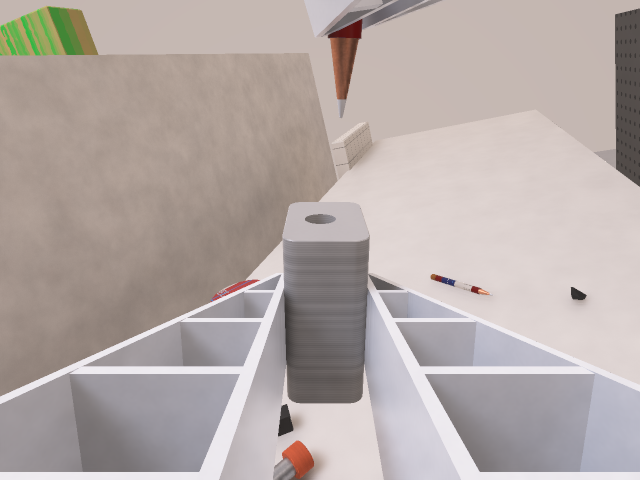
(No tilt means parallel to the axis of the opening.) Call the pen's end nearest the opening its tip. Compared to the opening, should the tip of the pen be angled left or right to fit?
Right.

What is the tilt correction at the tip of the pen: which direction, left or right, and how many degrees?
Right, 2°

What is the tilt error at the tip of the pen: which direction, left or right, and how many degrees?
Left, 2°

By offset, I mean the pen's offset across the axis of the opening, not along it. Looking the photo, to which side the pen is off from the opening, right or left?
Right

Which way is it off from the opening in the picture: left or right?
Right

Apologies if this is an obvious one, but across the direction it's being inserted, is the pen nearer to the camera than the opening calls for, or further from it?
further

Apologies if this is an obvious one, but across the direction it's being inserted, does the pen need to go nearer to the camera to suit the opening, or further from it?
nearer

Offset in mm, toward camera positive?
-2.3 mm
